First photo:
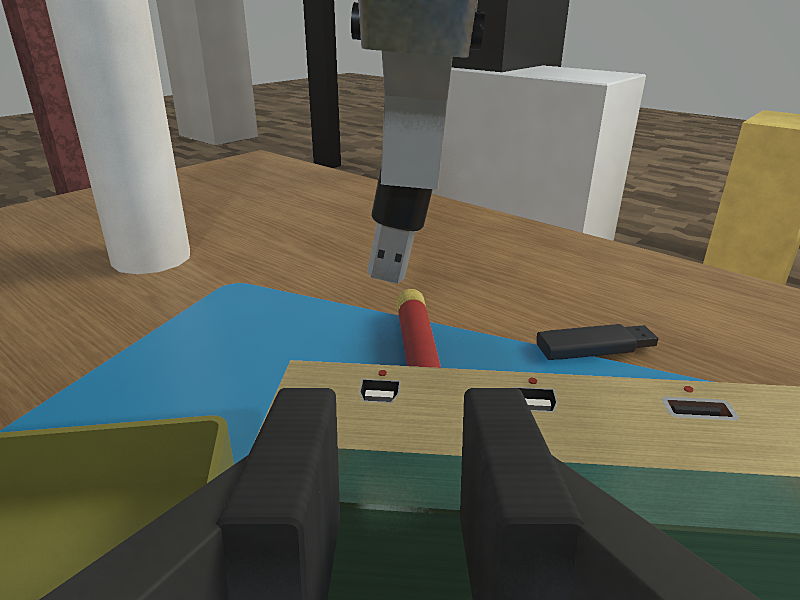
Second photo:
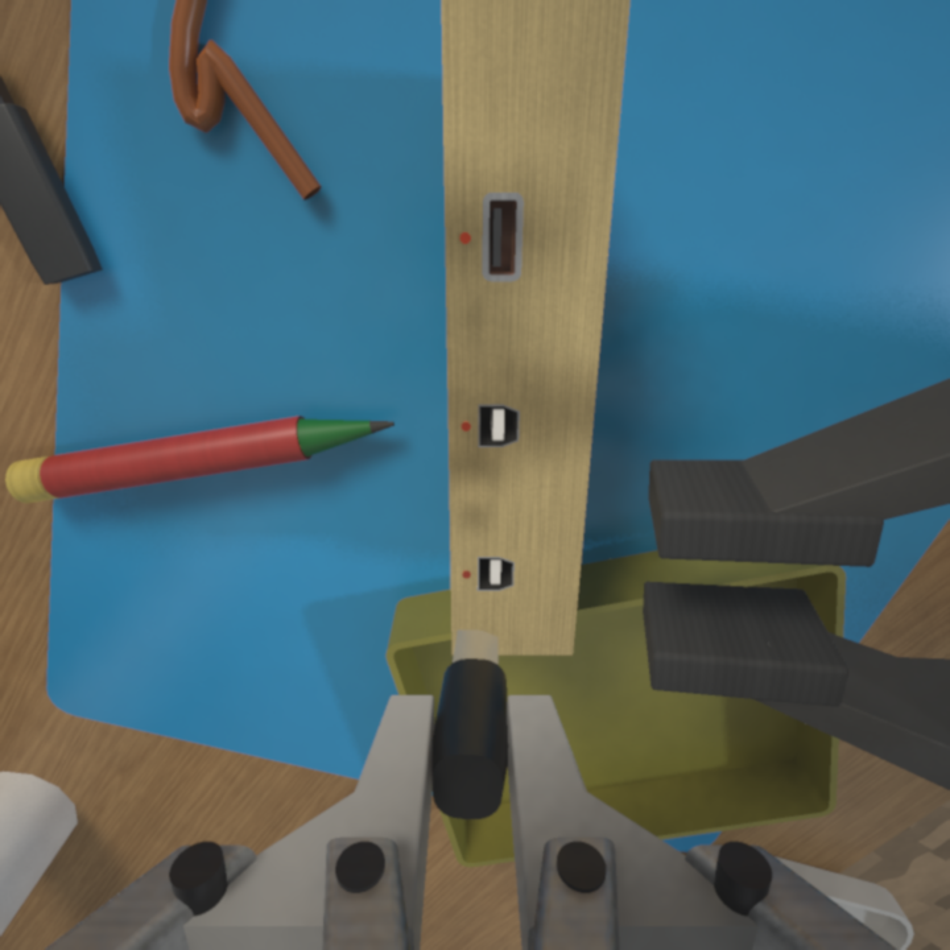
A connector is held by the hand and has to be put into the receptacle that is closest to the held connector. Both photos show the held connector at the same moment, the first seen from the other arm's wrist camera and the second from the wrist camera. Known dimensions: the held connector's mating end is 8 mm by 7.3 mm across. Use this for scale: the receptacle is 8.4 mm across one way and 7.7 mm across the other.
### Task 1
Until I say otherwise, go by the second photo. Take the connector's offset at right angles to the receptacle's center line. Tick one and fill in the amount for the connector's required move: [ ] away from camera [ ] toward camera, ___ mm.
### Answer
Away from camera, 1.4 mm
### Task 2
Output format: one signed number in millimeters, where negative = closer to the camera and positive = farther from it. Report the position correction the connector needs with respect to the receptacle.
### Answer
1.4
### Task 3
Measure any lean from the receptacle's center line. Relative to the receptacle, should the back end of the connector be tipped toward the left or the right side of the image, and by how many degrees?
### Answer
Toward the right side, 2 degrees
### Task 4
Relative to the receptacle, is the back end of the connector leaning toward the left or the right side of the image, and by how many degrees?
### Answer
Toward the left side, 2 degrees
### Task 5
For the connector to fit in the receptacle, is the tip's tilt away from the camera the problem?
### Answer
Yes
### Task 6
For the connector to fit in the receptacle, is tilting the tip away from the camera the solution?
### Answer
No
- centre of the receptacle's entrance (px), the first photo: (379, 390)
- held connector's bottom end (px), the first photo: (385, 274)
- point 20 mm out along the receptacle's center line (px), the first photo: (378, 314)
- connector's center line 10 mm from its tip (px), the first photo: (395, 230)
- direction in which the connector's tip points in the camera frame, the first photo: [-0.21, 0.88, 0.43]
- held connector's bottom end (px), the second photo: (477, 650)
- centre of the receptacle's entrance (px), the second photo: (495, 574)
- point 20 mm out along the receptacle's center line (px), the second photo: (500, 630)
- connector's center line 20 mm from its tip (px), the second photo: (472, 718)
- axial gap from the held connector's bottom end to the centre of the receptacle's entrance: 27.2 mm
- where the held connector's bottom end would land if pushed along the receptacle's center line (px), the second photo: (476, 569)
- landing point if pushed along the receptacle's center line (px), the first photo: (386, 379)
